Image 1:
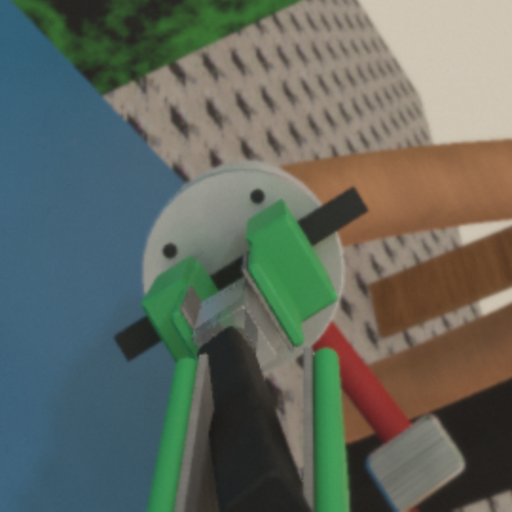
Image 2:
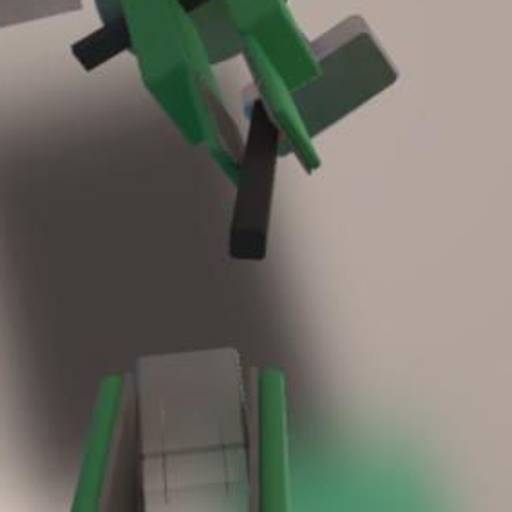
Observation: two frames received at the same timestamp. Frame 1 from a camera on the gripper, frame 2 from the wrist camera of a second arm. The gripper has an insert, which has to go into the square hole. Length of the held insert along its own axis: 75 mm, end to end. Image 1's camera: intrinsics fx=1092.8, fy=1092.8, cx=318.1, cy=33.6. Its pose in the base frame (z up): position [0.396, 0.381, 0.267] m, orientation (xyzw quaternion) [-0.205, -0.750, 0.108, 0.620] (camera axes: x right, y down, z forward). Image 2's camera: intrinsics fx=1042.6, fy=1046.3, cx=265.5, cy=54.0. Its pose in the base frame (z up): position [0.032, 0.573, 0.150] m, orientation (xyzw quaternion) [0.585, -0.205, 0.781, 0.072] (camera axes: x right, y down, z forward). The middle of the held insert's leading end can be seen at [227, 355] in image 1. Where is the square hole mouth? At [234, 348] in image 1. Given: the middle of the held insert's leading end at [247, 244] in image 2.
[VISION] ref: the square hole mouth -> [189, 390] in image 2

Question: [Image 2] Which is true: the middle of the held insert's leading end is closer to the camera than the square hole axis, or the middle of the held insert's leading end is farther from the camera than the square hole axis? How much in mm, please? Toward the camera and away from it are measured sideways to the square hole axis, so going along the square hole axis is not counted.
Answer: 21.0 mm farther
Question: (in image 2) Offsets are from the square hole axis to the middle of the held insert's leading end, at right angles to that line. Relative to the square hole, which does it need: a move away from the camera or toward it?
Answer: toward
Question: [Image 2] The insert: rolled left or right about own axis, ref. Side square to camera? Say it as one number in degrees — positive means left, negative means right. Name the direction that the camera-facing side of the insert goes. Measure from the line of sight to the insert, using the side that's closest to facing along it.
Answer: 6
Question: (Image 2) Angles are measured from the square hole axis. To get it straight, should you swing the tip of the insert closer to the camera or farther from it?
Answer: farther
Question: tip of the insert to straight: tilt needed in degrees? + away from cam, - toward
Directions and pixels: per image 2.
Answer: +4°
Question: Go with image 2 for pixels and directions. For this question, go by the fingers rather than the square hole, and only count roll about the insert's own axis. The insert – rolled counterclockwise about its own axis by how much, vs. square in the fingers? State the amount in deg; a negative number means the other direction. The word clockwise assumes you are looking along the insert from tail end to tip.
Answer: 32
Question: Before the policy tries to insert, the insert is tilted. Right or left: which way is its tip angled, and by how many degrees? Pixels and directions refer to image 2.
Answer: Left, 10 degrees
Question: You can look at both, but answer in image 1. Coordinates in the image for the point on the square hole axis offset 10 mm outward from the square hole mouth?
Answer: [232, 364]
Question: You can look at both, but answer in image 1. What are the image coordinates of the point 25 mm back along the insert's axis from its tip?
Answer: [236, 394]
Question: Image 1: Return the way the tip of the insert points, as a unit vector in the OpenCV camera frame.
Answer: [-0.14, 0.06, 0.99]
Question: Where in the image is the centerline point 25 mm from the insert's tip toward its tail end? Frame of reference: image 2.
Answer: [255, 192]
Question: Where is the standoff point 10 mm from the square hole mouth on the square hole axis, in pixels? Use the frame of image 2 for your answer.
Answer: [186, 348]
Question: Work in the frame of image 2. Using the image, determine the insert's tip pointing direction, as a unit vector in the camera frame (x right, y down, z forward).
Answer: [-0.06, 0.34, -0.94]
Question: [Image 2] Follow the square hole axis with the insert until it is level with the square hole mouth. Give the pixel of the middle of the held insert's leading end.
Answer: [290, 478]
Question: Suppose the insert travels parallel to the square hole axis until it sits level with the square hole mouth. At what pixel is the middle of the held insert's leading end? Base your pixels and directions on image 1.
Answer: [243, 245]
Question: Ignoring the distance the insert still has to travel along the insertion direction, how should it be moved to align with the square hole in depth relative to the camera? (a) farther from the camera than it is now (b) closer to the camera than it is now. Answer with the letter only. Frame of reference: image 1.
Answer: a
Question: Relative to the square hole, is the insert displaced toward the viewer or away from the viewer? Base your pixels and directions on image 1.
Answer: Toward the viewer
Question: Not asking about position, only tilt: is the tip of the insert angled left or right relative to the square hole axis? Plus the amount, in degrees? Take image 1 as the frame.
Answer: 5° left
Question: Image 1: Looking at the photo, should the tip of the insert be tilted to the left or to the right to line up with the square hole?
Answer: To the right.
